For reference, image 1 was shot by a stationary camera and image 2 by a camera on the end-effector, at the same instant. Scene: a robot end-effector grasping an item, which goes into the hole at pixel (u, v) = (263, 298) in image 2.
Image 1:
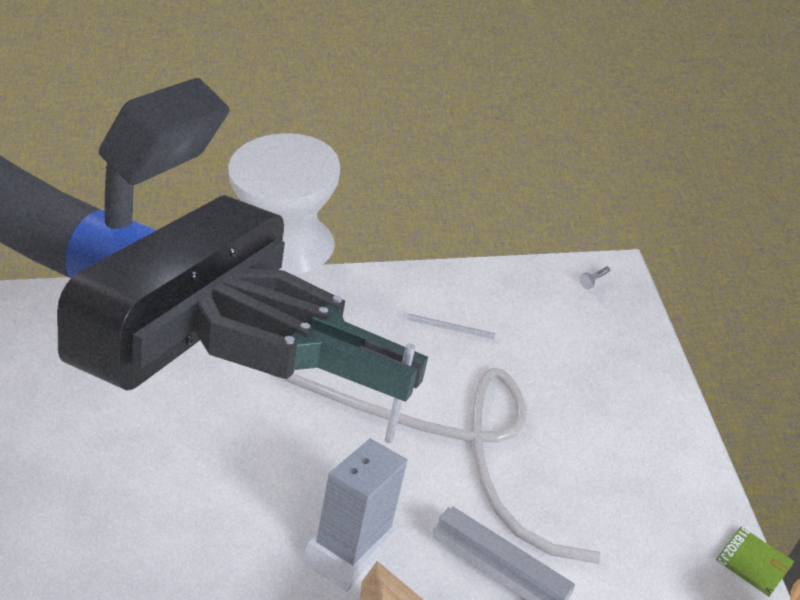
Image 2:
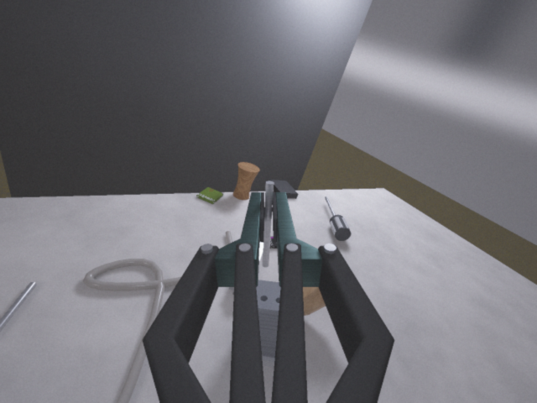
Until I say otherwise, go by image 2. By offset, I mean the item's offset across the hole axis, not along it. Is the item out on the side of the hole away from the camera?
Yes
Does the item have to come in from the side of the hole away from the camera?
Yes
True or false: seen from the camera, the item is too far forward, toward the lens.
False
